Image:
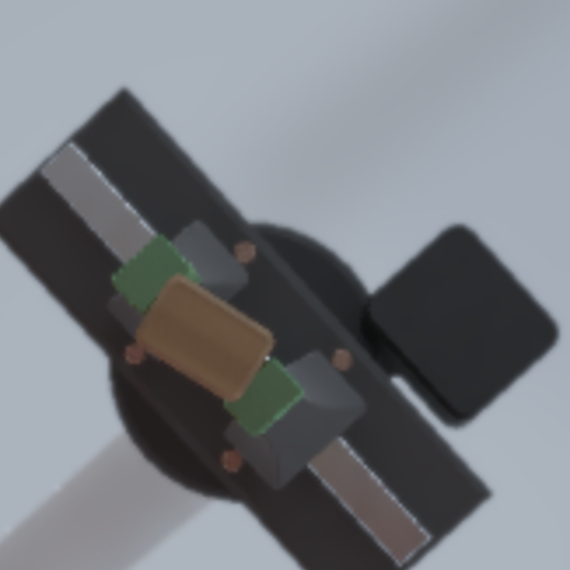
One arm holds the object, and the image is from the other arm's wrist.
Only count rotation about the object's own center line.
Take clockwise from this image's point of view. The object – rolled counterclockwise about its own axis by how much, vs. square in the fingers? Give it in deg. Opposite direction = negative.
15
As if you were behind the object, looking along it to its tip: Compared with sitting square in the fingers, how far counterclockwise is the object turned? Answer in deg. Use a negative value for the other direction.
-15
